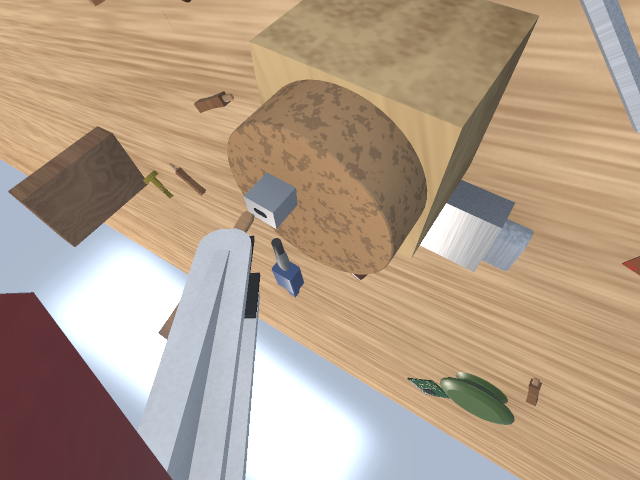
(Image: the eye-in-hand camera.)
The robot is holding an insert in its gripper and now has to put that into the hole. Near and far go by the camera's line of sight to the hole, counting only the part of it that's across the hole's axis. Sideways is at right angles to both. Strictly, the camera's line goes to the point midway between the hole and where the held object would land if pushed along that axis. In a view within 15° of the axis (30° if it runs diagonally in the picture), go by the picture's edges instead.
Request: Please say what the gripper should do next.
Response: Tilt the insert's back end 11° left and 18° to the near side, pivoting on its leading end. Shift the insert 1.7 mm right and 2.9 mm to the near side. Then guide it straight in.
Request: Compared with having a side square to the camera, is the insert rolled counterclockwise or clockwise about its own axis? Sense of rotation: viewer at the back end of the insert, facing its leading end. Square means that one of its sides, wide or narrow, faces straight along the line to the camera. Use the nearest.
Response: counterclockwise
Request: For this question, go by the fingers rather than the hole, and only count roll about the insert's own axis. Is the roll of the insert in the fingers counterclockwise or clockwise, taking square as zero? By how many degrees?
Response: Unclear from this view: probably between 25° clockwise and 7° counterclockwise. A closer look or another angle would help.
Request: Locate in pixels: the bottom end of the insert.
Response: (250, 212)
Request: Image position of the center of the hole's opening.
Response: (260, 213)
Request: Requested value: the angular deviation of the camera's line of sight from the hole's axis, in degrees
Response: 68°
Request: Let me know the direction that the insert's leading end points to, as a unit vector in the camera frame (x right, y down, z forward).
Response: [0.50, -0.86, 0.09]
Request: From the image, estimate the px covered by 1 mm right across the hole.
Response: 4.2
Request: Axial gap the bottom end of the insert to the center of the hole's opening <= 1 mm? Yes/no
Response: yes
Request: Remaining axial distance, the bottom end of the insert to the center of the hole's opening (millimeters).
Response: 0.6 mm
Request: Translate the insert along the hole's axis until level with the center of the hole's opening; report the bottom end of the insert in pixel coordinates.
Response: (251, 211)
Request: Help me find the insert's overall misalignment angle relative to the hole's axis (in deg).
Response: 21°
